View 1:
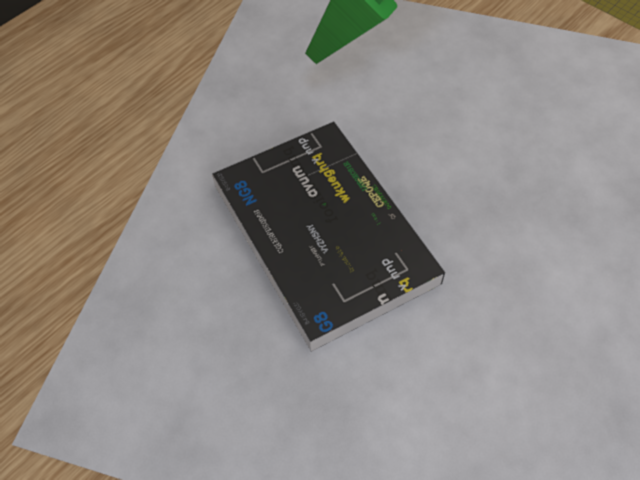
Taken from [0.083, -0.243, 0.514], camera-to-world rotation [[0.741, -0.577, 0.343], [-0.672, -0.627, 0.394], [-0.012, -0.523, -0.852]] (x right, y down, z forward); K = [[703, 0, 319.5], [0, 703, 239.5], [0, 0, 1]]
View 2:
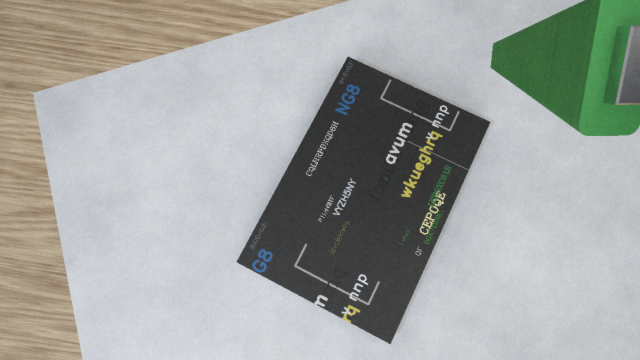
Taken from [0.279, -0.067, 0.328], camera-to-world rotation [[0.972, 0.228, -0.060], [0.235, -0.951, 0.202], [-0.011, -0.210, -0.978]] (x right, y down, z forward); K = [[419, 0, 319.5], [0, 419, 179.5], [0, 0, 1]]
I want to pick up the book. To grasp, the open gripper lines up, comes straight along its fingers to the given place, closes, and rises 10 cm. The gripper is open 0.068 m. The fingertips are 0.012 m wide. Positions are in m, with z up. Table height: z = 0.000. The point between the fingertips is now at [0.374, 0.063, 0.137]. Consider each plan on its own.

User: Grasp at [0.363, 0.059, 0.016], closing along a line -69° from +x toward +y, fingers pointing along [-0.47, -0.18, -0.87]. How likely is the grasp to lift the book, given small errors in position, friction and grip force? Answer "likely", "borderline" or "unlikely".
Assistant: unlikely

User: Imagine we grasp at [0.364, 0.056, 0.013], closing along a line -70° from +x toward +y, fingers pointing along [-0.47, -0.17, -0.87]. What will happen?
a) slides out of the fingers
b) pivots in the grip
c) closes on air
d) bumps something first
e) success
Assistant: a
